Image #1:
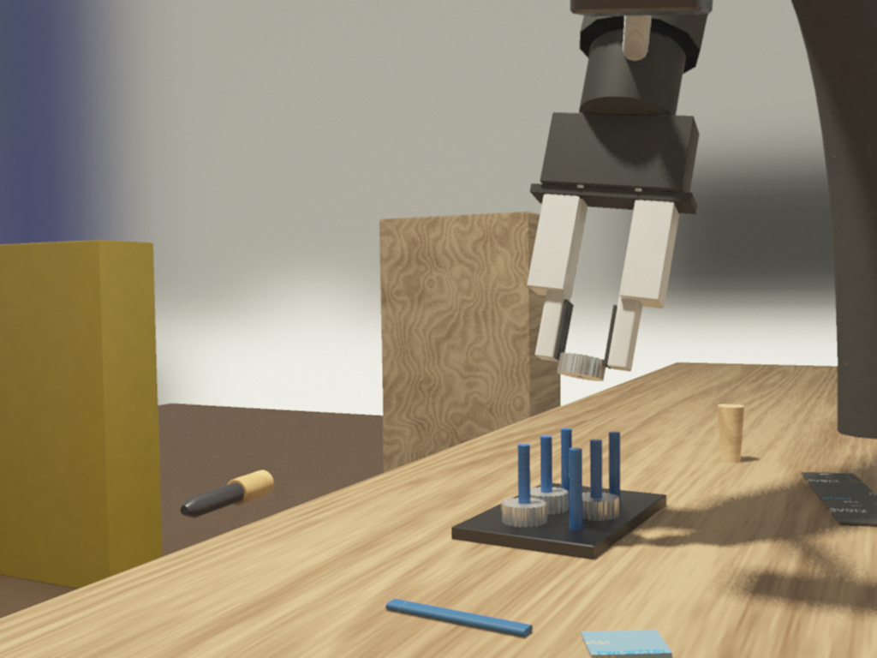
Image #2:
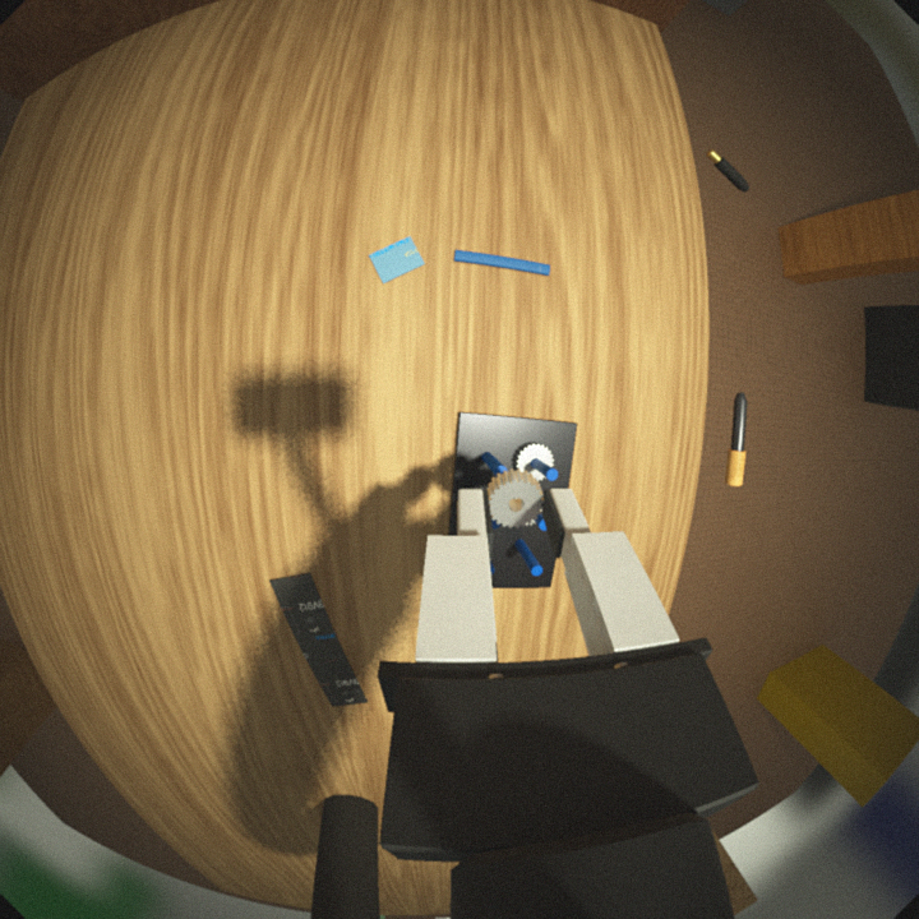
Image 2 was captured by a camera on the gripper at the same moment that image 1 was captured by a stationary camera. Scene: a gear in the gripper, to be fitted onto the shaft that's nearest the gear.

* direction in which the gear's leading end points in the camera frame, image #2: [0.00, -0.44, 0.90]
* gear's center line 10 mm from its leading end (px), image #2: (515, 503)
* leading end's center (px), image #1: (580, 376)
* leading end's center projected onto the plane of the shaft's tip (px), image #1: (580, 449)
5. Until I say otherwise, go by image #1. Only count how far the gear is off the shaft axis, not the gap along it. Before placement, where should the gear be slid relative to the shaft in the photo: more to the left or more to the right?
It should be slid more to the left.
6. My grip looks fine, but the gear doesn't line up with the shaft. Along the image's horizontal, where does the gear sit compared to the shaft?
To the right of it.
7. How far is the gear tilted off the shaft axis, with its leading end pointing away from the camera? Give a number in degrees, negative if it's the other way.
-13
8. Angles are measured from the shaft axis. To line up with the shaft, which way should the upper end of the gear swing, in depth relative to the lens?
Toward the lens
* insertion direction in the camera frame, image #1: [0.01, 1.00, 0.05]
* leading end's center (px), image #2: (513, 492)
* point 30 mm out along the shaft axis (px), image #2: (513, 485)
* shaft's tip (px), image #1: (575, 448)
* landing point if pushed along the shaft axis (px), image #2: (496, 473)
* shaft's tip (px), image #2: (501, 471)
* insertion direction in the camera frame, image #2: [-0.11, -0.20, 0.97]
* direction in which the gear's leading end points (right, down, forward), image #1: [-0.19, 0.97, -0.14]
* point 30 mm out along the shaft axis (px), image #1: (575, 396)
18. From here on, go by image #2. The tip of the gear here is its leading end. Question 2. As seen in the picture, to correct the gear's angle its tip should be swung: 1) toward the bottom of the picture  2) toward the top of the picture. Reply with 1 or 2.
1
